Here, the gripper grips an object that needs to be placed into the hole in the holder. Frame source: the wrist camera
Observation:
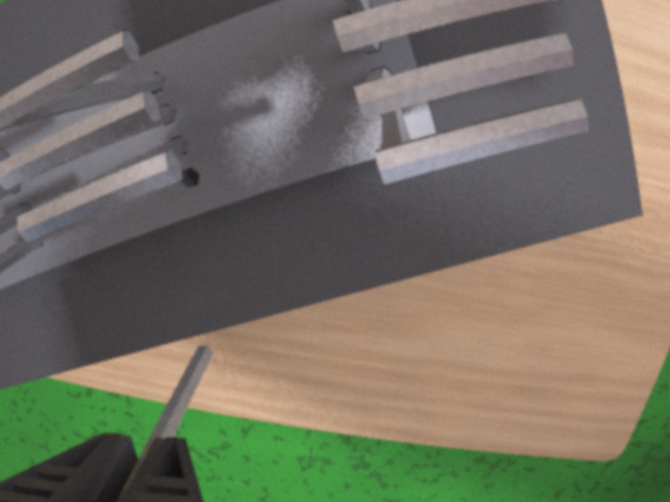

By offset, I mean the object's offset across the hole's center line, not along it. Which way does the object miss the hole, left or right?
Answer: right

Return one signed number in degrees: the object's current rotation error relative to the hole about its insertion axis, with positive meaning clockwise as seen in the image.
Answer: 16

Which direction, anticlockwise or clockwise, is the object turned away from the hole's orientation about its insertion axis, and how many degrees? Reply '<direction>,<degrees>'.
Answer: clockwise,16

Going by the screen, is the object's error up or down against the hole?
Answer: The error is down on the screen.
